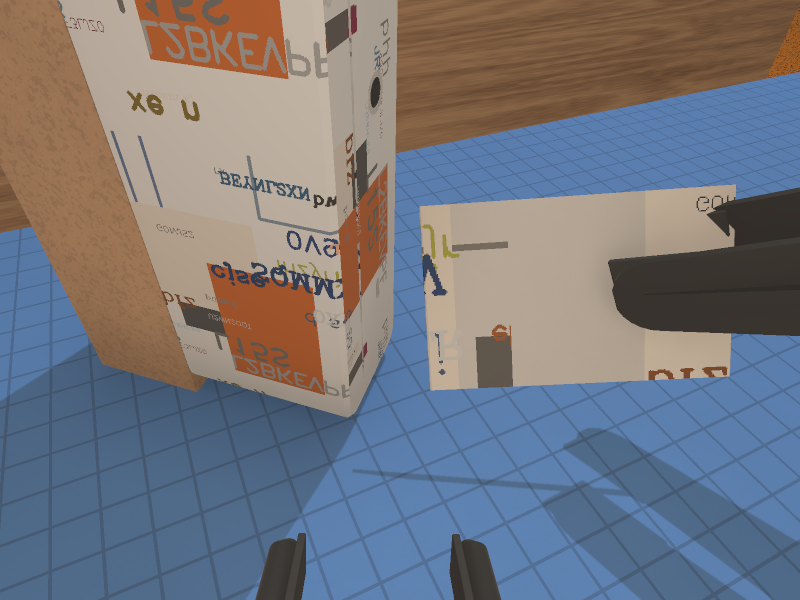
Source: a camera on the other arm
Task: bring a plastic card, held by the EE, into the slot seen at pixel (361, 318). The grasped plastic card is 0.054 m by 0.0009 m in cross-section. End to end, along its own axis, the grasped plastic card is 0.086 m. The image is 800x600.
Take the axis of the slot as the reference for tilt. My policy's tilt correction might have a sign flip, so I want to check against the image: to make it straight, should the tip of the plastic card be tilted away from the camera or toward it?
The tip should be tilted away from the camera.
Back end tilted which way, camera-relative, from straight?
Away from the camera.
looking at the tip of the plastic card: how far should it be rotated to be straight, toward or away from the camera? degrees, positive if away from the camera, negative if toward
+8°
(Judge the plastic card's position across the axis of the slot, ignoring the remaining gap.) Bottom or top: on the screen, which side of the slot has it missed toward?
top
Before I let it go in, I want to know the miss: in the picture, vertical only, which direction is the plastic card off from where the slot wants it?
Up
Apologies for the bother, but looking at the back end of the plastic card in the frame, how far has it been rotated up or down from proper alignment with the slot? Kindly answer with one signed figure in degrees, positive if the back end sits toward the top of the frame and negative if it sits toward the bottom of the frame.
+16°
